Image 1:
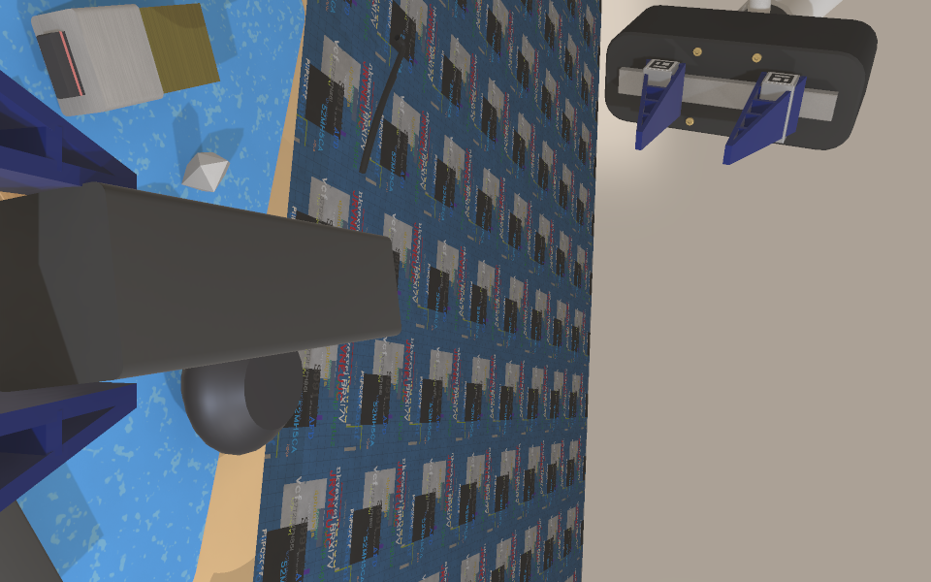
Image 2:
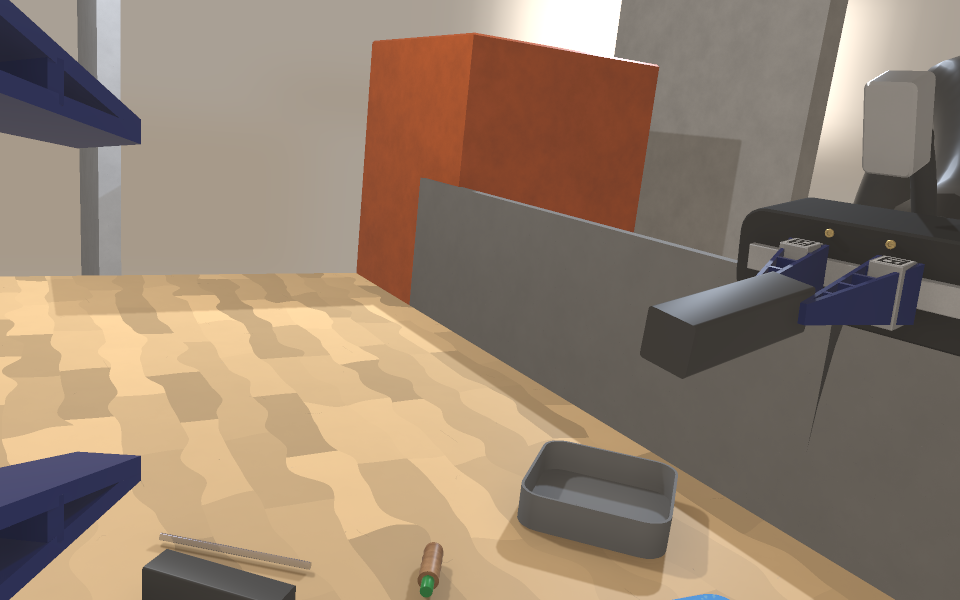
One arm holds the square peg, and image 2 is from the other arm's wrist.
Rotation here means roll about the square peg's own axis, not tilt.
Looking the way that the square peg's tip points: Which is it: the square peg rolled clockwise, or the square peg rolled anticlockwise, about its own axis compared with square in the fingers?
Anticlockwise
